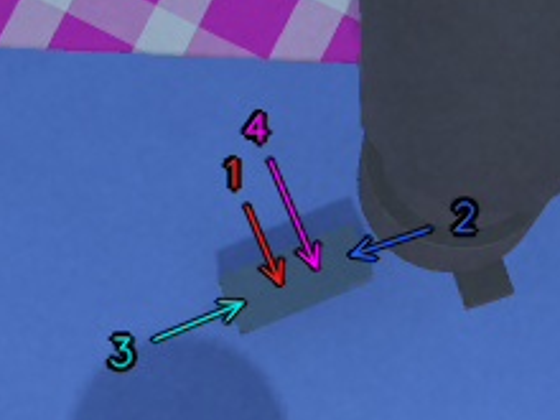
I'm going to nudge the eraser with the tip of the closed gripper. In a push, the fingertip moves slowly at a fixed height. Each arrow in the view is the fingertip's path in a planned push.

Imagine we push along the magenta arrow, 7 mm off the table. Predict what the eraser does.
It slides, and turns clockwise by about 25° (seen from above).
